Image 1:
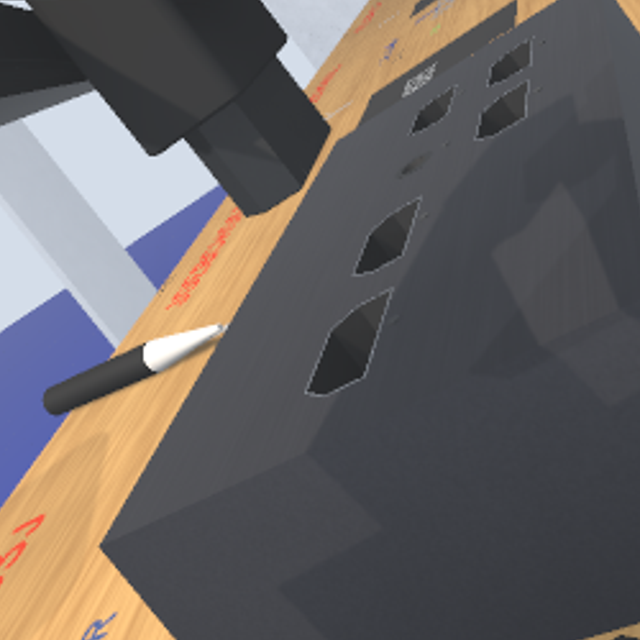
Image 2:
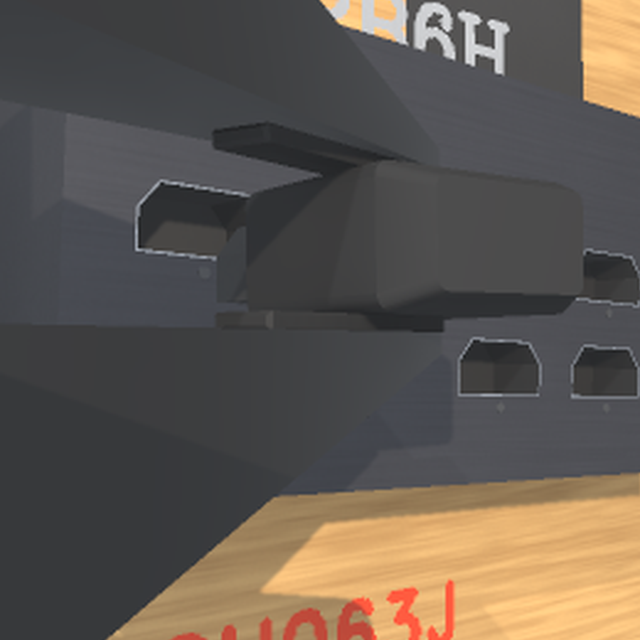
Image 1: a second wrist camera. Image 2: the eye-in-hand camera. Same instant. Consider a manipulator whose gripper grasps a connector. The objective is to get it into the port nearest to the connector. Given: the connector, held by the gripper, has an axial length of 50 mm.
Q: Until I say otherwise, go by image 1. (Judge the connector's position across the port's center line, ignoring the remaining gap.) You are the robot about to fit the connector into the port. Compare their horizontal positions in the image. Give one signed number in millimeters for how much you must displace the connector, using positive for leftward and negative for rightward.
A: +8.2 mm
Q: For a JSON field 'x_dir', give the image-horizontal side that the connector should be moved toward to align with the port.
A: left
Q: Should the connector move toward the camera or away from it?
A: away
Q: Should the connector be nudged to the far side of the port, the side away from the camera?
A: Yes
